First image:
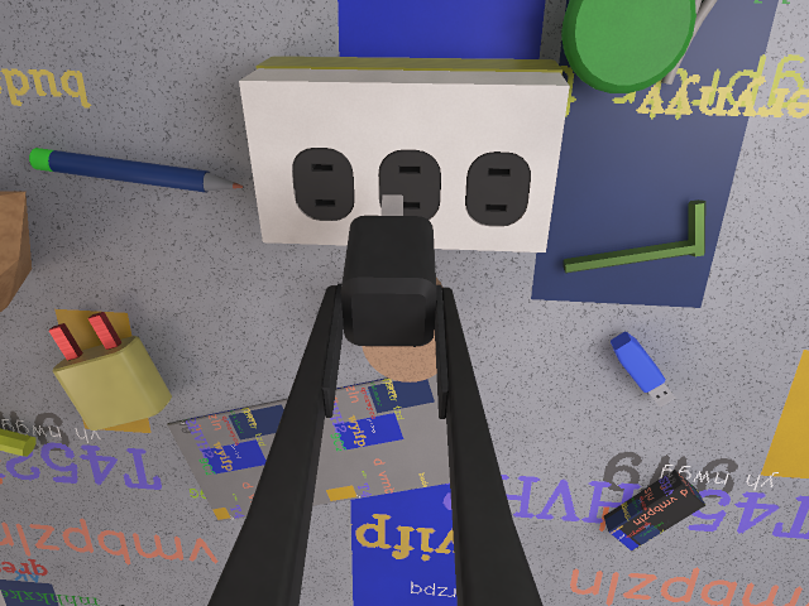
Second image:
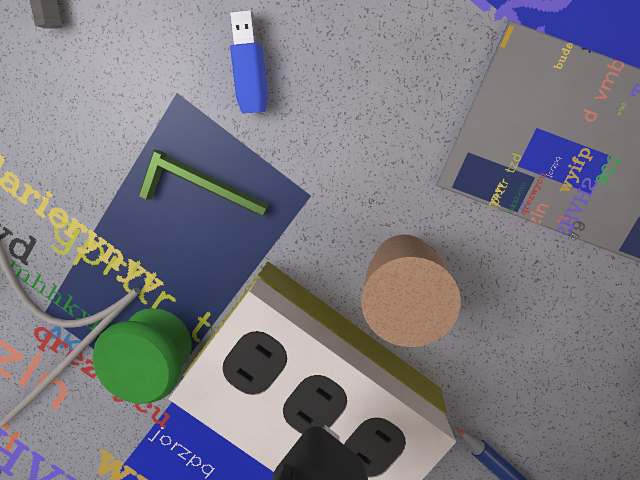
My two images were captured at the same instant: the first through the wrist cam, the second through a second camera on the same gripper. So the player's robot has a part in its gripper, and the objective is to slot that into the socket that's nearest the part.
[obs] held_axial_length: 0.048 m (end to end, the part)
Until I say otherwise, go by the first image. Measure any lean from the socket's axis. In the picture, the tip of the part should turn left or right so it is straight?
right

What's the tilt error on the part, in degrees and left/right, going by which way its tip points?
6° left

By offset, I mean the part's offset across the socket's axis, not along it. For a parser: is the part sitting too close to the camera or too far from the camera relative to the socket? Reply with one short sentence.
It is too far from the camera.

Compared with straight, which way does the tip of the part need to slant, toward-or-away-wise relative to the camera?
Away from the camera

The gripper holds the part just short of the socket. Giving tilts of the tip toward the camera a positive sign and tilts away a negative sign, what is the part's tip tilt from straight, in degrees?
+8°

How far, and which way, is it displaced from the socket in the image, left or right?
3.3 mm left

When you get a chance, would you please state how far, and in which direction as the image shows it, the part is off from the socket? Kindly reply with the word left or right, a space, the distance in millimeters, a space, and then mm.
left 3.3 mm

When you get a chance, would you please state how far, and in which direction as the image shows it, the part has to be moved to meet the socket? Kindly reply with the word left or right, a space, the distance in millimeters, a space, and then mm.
right 3.3 mm
